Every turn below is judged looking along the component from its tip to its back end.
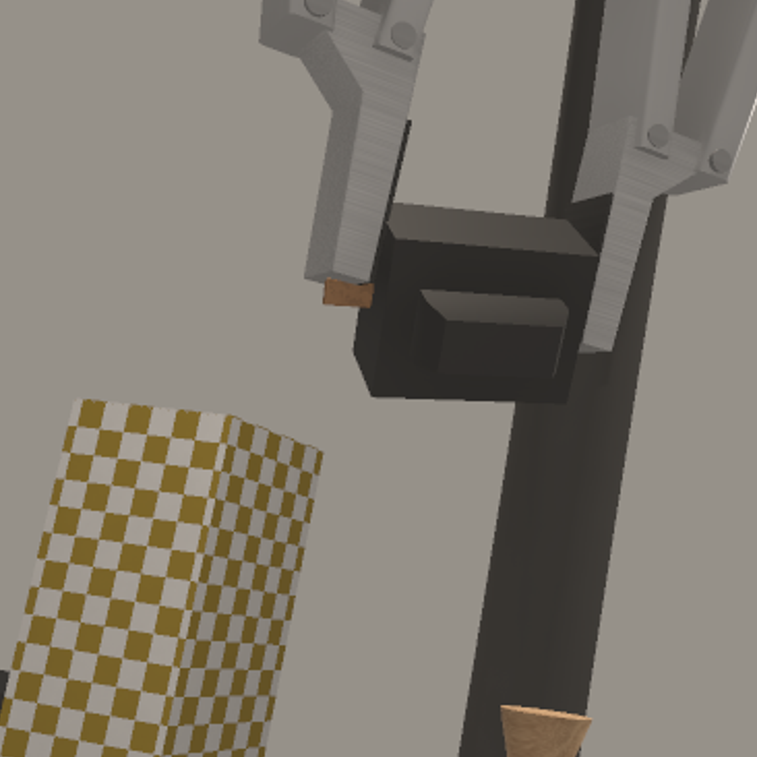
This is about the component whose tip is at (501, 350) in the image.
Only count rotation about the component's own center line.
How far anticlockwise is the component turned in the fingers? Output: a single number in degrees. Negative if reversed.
12
